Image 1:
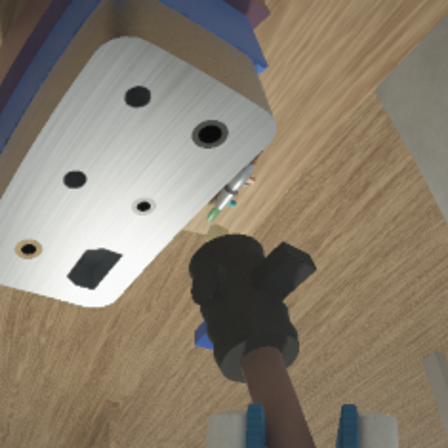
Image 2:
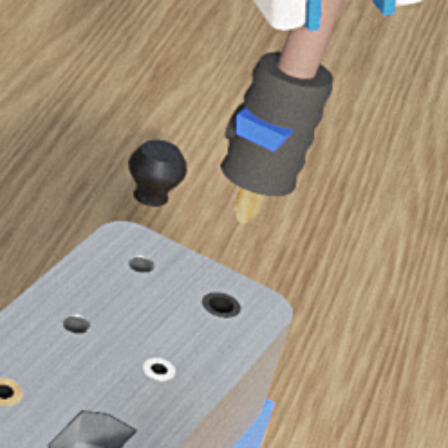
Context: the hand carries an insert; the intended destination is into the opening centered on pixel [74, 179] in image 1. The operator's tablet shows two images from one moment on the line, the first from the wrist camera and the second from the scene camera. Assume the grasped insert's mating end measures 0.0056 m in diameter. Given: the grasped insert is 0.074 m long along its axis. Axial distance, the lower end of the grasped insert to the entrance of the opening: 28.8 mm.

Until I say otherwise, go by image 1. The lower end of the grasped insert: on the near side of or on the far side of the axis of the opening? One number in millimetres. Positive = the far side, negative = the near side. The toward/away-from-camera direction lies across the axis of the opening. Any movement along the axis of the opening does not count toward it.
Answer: -5

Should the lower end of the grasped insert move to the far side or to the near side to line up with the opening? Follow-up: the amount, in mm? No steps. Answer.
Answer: Far side, 5 mm

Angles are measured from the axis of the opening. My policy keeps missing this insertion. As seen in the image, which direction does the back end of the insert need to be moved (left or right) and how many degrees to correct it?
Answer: Left, 4.8 degrees

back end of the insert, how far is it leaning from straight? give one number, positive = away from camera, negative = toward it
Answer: -4.2°

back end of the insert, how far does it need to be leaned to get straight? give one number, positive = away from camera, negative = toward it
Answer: +4.2°

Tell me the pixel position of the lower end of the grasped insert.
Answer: [214, 227]

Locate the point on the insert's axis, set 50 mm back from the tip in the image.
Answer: [281, 418]

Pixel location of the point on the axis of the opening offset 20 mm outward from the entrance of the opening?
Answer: [73, 233]

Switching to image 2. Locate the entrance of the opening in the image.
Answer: [76, 324]

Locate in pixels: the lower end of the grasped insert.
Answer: [242, 220]

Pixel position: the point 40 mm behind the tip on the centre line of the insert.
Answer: [300, 57]

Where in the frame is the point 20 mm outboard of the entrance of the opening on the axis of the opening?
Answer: [90, 256]

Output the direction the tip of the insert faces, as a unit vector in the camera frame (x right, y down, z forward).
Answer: [-0.15, 0.82, 0.55]

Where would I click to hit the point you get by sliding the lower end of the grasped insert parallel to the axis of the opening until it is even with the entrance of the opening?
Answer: [214, 318]

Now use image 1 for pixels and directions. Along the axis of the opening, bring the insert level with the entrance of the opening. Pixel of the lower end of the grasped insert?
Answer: [199, 150]

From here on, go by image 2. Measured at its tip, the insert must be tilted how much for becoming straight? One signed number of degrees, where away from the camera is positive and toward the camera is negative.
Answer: +5.3°

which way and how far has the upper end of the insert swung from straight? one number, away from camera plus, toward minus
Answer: +5.3°
